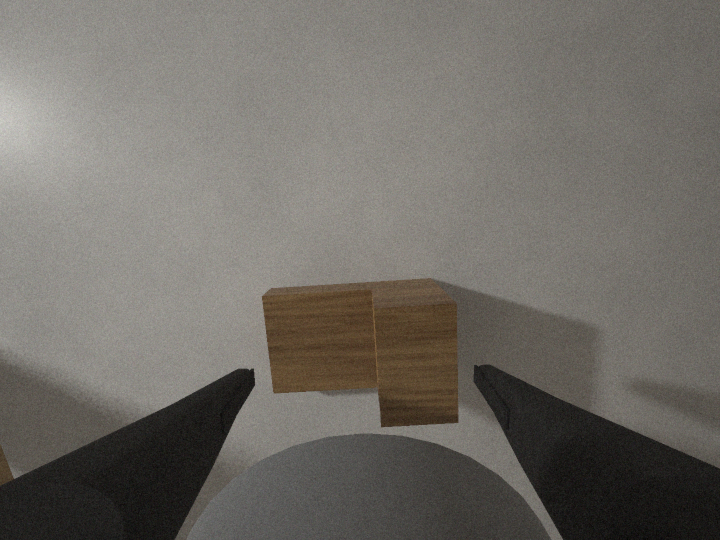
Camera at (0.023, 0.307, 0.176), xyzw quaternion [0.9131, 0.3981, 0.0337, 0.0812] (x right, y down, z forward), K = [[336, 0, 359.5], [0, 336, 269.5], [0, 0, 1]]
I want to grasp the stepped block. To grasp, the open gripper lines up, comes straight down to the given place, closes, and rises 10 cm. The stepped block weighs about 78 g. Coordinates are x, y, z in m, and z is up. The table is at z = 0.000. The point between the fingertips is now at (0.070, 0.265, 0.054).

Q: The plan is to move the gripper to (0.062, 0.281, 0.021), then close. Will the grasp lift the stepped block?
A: Yes

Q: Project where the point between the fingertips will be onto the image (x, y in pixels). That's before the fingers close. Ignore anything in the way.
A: (376, 308)
